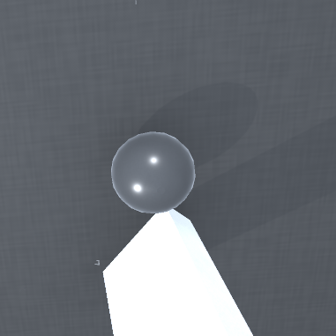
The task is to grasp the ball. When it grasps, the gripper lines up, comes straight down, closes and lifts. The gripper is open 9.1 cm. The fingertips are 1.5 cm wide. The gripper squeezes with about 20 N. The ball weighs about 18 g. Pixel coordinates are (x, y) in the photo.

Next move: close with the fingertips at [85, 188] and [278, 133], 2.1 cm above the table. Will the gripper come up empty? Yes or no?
No
